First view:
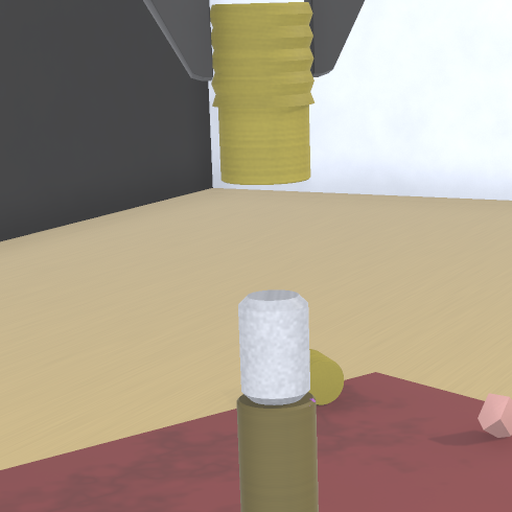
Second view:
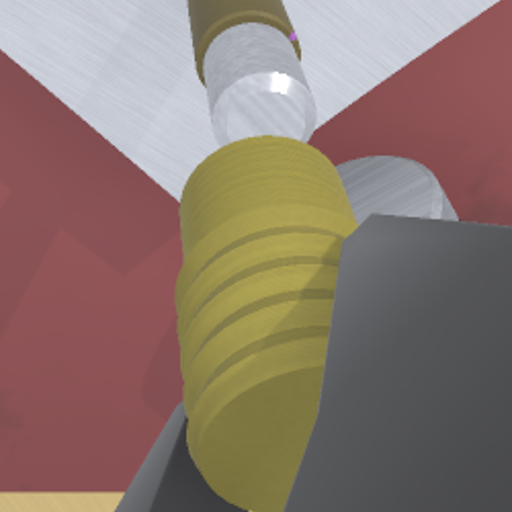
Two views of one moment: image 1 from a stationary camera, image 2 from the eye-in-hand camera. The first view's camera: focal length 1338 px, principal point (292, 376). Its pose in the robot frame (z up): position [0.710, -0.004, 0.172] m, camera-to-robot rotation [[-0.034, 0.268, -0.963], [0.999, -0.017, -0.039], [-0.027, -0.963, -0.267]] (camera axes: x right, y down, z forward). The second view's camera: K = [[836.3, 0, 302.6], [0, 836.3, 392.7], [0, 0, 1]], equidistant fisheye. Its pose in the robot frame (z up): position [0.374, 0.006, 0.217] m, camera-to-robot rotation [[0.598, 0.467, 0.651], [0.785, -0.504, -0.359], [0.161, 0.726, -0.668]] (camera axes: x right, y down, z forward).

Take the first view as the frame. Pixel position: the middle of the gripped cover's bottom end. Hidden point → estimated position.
(265, 179)
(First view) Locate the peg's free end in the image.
(272, 295)
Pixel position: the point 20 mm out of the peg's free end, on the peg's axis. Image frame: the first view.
(269, 202)
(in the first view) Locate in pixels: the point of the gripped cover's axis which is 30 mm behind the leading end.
(261, 34)
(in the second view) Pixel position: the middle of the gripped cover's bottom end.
(262, 206)
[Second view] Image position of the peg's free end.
(266, 126)
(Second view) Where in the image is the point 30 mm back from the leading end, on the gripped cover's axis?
(304, 394)
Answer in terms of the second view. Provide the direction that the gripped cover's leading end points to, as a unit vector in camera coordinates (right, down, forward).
[-0.16, -0.73, 0.67]
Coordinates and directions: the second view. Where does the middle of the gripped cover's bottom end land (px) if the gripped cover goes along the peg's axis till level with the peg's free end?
(240, 109)
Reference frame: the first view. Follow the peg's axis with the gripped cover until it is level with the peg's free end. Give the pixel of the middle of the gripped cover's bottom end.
(269, 290)
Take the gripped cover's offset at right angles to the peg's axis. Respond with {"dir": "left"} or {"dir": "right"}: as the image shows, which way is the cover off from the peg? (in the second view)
{"dir": "left"}
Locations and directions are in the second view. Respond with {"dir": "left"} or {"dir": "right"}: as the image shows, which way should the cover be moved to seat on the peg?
{"dir": "right"}
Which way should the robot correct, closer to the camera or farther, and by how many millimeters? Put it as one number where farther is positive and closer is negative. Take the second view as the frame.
+3.6 mm
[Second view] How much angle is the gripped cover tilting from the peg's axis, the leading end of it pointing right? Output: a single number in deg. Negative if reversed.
0
